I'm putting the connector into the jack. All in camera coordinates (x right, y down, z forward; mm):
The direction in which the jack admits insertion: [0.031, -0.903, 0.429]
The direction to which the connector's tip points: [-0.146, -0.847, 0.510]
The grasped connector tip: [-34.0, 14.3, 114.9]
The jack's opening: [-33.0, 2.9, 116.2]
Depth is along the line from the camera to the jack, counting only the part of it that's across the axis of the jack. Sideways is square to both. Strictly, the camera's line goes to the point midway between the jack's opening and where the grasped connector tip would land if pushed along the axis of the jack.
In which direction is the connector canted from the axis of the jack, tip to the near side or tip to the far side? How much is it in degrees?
far side, 8°
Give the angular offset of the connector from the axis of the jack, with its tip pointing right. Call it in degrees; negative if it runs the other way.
-8
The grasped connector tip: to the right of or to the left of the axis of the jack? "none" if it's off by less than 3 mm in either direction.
none
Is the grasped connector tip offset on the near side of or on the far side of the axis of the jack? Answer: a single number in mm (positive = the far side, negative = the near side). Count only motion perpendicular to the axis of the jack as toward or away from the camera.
4
